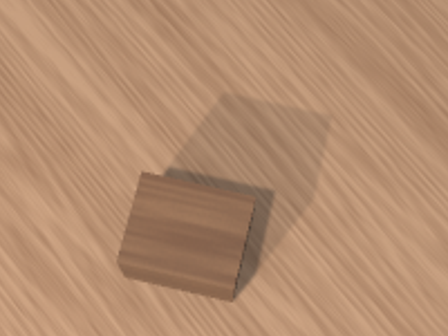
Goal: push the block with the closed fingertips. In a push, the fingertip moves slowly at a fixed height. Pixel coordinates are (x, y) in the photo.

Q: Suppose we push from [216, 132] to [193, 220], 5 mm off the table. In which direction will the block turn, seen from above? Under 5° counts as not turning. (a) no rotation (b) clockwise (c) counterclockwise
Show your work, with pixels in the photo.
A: In the photo, it goes mostly down.
The center of mass is at [188, 238].
The push's line passes through the center of mass.
Pushing down, through the center of mass, slides it with almost no turn.
Answer: a
